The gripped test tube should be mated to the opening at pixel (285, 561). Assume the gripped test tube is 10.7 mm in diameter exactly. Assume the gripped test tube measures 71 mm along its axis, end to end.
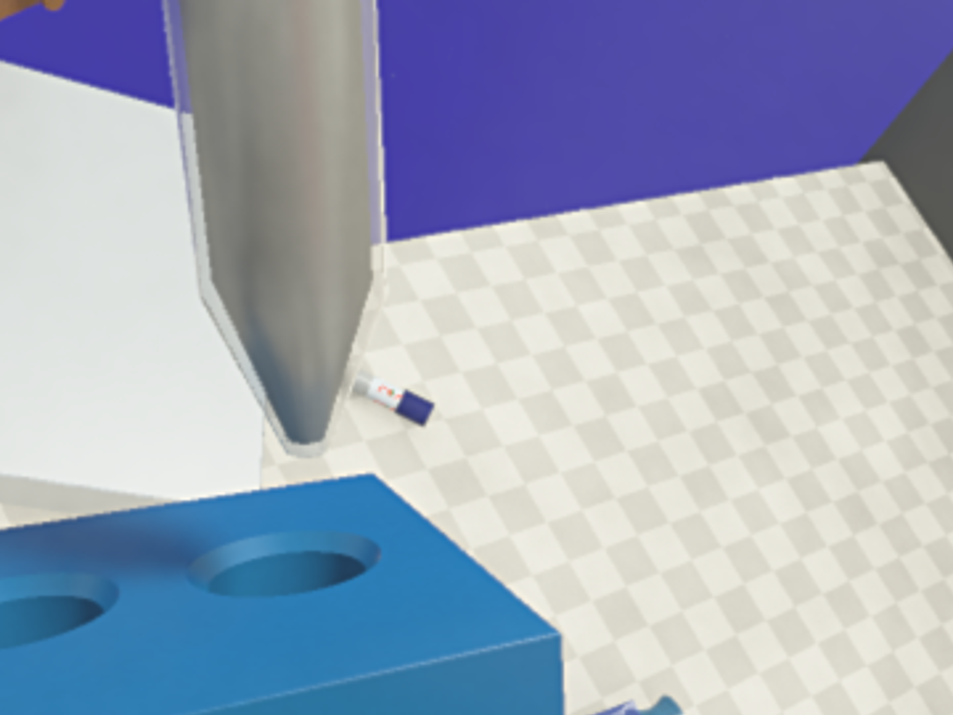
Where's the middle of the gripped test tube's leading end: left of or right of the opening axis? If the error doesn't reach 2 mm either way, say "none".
right
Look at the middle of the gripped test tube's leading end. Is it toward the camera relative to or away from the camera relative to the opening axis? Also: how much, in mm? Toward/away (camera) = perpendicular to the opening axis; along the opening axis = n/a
toward, 7.6 mm
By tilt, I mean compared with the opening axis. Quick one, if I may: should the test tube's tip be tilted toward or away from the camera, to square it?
Toward
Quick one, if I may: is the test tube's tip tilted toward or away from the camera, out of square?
Away
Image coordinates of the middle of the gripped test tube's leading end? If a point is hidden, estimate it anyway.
(306,450)
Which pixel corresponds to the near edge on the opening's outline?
(288,588)
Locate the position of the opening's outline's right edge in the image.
(363,551)
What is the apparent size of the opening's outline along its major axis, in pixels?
161 px
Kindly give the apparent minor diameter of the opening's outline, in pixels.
51 px
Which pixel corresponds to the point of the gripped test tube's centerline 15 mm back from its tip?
(286,194)
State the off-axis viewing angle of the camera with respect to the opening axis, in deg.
71°
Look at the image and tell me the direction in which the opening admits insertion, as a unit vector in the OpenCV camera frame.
[0.04, 0.91, 0.41]
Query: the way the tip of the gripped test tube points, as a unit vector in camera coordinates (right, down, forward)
[-0.03, 0.87, 0.50]
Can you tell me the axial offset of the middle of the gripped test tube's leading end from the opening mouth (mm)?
9.7 mm
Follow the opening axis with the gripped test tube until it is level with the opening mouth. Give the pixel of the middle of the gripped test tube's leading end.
(326,594)
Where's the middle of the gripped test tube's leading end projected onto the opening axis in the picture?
(265,427)
